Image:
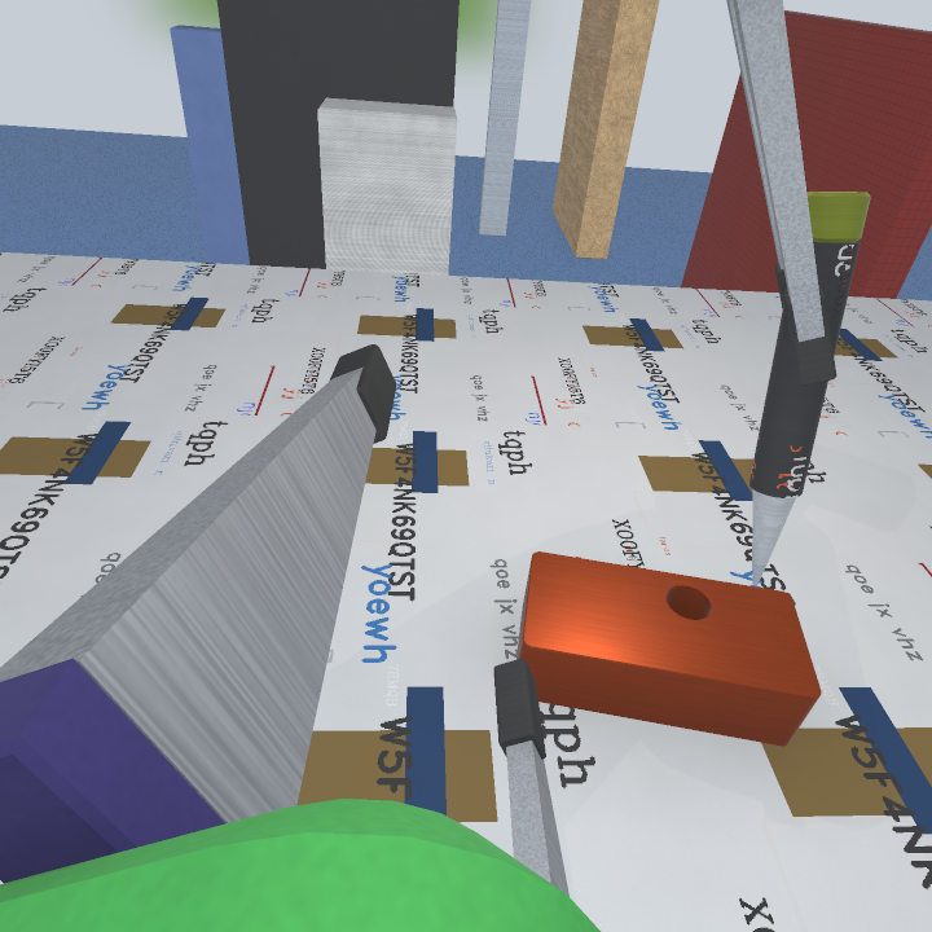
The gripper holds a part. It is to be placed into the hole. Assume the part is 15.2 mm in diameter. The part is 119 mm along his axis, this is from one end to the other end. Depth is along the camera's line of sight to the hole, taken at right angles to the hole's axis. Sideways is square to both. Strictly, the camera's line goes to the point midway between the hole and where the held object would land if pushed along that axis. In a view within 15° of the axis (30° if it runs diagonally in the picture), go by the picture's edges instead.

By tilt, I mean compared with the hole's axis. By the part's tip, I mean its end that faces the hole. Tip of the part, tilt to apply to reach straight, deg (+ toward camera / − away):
-10°
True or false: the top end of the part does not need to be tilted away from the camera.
True
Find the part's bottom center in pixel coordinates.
(754, 584)
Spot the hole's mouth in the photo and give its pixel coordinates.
(688, 602)
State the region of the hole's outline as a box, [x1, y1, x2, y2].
[666, 585, 711, 619]
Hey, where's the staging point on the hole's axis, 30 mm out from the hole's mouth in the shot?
(713, 540)
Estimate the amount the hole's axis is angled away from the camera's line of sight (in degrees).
46°
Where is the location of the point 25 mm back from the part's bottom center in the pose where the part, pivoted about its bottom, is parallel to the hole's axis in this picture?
(782, 528)
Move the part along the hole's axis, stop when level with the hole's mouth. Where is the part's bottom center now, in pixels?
(736, 621)
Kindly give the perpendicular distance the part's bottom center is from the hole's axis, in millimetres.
16.7 mm
